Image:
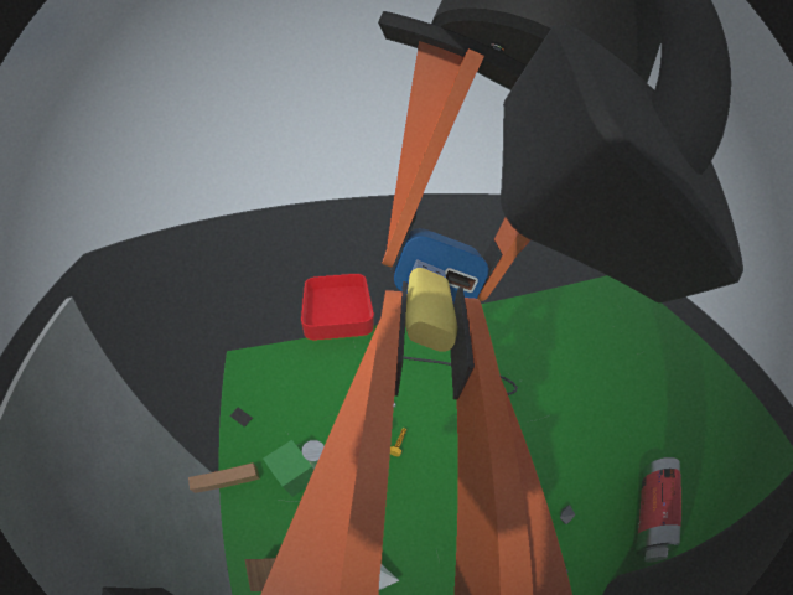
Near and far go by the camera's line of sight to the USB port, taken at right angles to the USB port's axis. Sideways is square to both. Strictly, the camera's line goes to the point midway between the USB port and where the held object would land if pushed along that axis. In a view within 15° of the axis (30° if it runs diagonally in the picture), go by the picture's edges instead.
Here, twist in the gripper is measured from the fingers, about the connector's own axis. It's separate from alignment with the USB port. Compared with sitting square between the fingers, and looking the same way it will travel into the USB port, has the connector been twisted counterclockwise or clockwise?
clockwise

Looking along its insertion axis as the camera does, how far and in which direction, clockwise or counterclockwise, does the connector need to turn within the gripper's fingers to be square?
It needs to turn 17° counterclockwise in the fingers.

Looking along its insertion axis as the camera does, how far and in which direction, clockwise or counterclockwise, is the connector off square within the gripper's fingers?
It's 17° clockwise off square in the fingers.

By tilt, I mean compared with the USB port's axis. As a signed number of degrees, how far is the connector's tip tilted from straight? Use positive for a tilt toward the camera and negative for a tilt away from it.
-2°

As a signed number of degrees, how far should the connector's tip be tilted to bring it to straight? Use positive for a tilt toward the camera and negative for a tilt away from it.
+2°

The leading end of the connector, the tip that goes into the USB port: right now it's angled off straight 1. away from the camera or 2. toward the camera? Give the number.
1

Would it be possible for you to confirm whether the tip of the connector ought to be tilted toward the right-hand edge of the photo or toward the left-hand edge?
It ought to be tilted toward the left-hand edge.

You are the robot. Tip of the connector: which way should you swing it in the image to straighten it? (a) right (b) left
b

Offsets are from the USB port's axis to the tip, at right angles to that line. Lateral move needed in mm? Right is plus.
10.7 mm

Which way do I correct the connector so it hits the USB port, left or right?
right

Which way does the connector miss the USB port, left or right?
left

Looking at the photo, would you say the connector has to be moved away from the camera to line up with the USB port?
Yes
